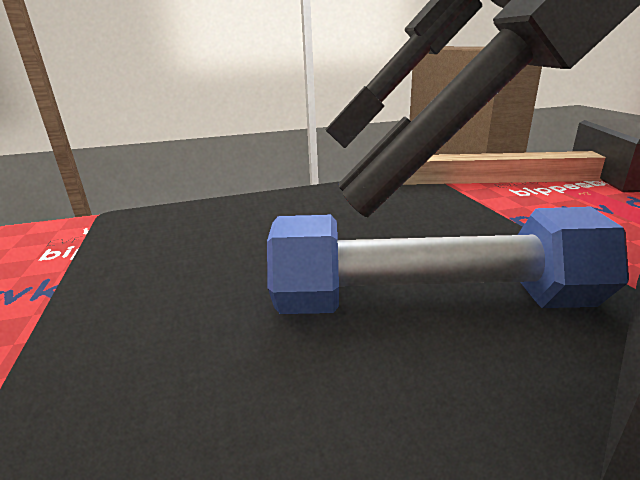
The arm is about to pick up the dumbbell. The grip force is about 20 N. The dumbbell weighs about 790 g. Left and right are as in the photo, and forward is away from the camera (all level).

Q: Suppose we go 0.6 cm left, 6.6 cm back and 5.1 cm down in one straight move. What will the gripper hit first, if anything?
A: The dumbbell
